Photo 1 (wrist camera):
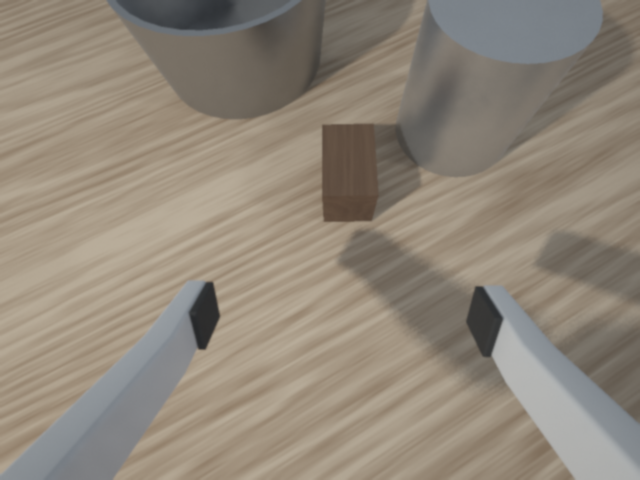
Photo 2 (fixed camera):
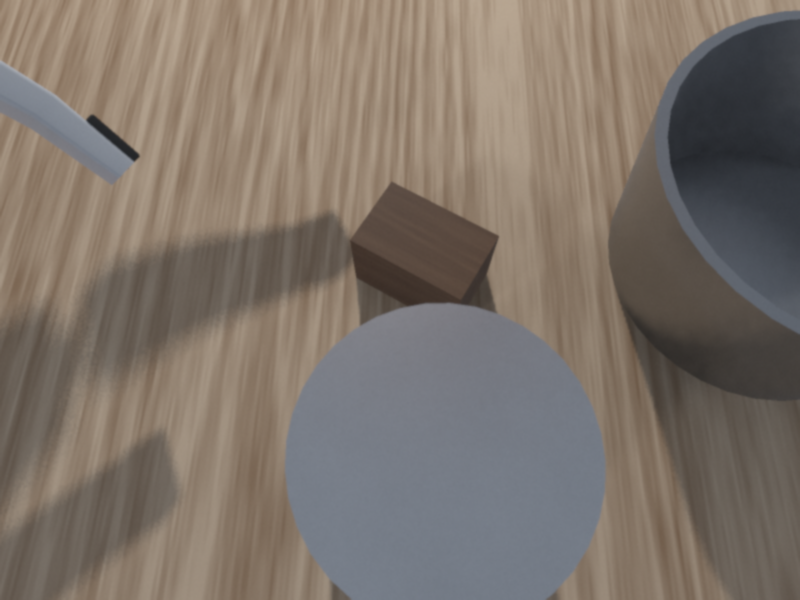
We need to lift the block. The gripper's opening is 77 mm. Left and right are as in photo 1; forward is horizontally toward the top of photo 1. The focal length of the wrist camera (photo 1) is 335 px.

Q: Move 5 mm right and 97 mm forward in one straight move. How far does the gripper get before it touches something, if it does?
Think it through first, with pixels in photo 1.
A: Path of the gripper's tip: (341, 301) to (349, 65)
Height above the table: 56 mm to 56 mm
After 79 mm, a finger hits the solid steel cylinder at (472, 79).
Answer: About 79 mm
